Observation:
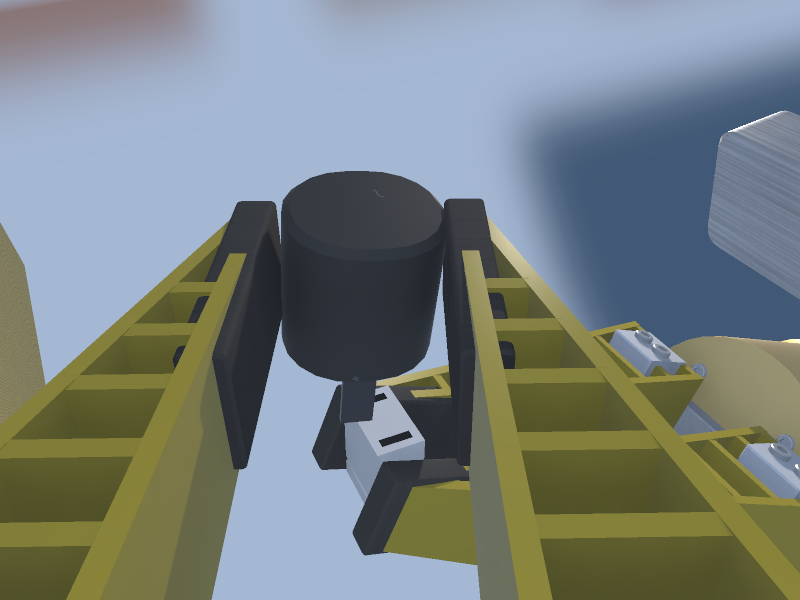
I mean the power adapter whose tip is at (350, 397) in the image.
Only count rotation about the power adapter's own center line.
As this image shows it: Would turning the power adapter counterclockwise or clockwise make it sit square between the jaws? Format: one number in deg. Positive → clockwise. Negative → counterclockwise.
12
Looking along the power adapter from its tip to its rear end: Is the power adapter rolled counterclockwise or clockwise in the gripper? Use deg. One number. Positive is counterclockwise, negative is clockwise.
-12
